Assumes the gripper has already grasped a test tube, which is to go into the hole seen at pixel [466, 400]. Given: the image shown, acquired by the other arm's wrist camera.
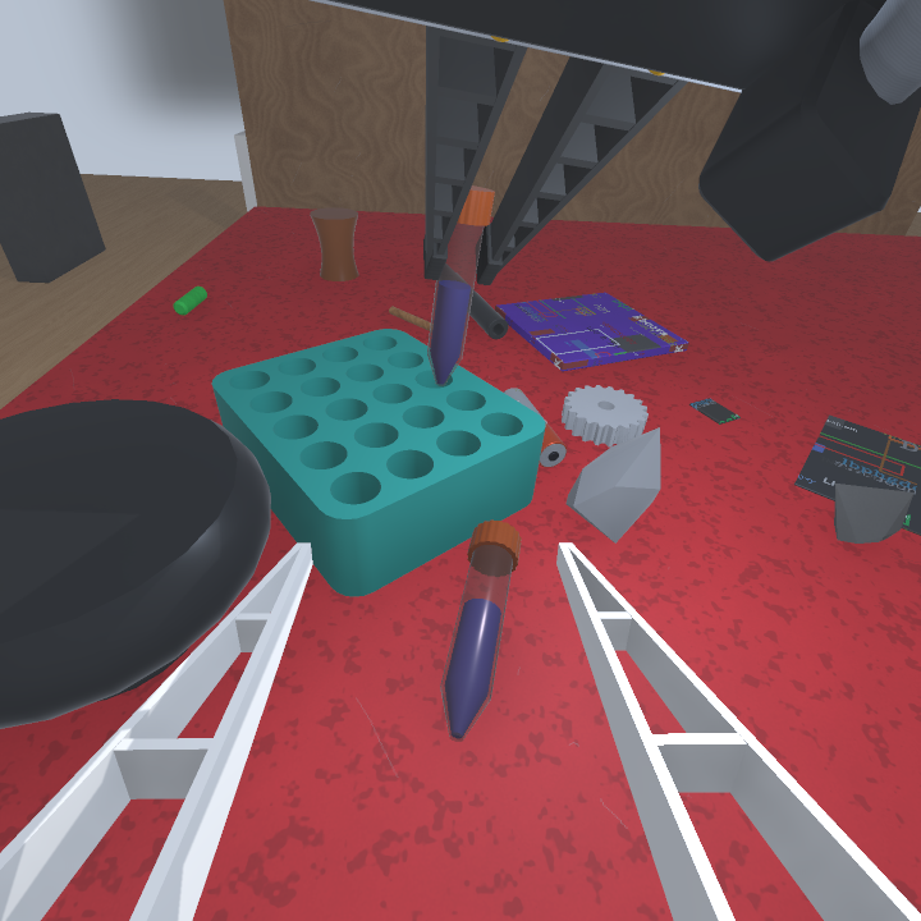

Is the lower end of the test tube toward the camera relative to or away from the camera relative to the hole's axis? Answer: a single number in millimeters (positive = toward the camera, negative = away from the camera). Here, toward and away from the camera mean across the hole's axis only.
-8.3
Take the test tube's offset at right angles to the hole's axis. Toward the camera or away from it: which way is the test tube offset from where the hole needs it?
Away
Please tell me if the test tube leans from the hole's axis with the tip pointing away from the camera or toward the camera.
toward
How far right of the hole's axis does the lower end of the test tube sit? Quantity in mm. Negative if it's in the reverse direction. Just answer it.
-11.0
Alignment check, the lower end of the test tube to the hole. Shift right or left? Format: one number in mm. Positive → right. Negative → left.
+11.0
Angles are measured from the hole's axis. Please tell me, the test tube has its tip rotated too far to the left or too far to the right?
Too far to the left.
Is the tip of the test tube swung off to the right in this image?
No.
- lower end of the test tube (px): x=440, y=384
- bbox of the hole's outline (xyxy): [446, 390, 485, 410]
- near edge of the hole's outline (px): x=465, y=410
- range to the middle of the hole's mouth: 22.3 cm
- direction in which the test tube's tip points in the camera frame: [-0.14, 0.84, 0.53]
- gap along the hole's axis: 1.9 mm
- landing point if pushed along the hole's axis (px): x=440, y=388
